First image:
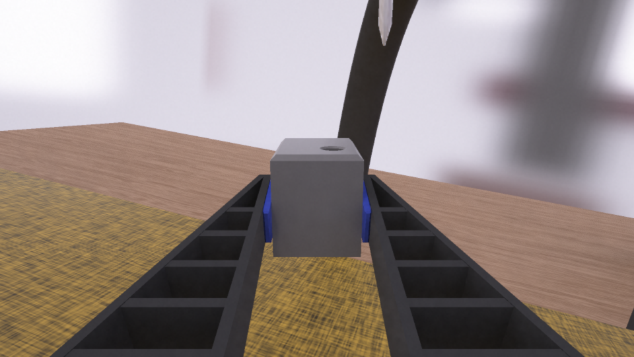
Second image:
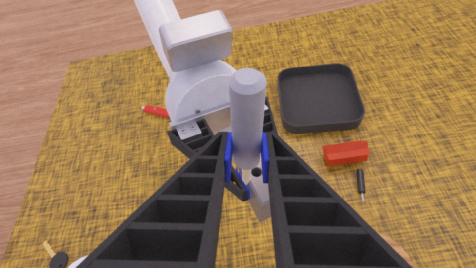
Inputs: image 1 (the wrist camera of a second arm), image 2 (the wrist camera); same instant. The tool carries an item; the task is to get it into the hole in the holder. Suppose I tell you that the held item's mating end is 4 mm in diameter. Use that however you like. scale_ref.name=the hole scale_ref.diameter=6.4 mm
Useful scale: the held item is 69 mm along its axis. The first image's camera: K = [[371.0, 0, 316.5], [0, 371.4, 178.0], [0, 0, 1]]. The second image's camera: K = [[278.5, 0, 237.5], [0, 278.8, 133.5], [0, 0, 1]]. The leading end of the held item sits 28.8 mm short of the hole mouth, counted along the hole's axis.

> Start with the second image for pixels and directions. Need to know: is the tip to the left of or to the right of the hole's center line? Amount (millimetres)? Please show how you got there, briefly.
Tip at (246, 184), hole at (256, 171)
Gap along the axis ≈ 28.8 mm
Pushed straight in, it lands at (246, 207)
Its miss has a component of 9.0 px to the left
Scale that way ≈ 1.66 px/mm
Offset = 9.0 / 1.66 = 5.4 mm
=> 5.4 mm left
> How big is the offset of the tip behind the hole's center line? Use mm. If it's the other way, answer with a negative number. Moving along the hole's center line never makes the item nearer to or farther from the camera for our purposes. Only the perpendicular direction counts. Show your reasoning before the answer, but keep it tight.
The second image: tip at (246, 184), hole at (256, 171)
The first image: tip at (384, 45), hole at (332, 148)
Let g be the gap along the axis, d the offset away from the second image's camera, and s the offset to the right in the second image
s ≈ -5.4 mm
In the second image it looks -6.6 mm out along the axis: 0.5 g + 0.87 d + 0.03 s = -6.6
In the first image it looks 31.6 mm out along the axis: 0.99 g - 0.15 d + 0.07 s = 31.6
Solving: g = 28.7 mm, d = -23.9 mm
=> -23.9
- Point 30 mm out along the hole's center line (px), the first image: (334, 33)
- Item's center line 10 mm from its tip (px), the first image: (385, 10)
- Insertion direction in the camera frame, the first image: [0.00, 0.97, 0.25]
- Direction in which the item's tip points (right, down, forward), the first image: [0.00, 0.97, 0.25]
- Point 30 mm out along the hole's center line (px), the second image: (258, 144)
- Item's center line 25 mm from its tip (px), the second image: (246, 157)
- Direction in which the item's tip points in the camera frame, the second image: [0.02, 0.61, 0.79]
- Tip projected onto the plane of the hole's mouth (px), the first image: (380, 138)
